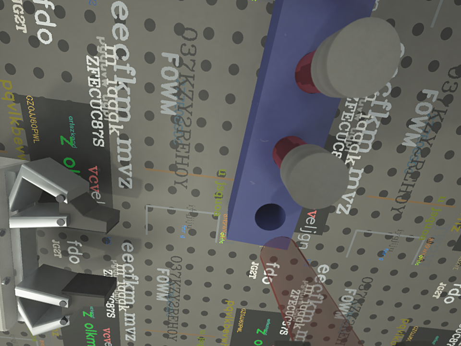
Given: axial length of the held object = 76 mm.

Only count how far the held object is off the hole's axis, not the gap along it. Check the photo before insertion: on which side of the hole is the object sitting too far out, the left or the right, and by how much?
The left, 1 mm

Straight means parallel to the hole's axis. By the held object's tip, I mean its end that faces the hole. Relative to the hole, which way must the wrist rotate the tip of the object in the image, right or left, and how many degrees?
Right, 8.1 degrees

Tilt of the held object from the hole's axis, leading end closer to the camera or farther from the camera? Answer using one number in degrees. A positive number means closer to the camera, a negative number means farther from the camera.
3.2
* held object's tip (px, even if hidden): (278, 251)
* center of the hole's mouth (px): (270, 217)
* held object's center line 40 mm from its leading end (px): (324, 340)
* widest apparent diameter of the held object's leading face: 35 px
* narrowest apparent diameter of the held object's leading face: 27 px
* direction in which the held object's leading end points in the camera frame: [-0.14, -0.34, 0.93]
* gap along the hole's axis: 31 mm
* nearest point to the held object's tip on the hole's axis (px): (280, 251)
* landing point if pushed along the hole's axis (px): (268, 217)
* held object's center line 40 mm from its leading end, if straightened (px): (304, 341)
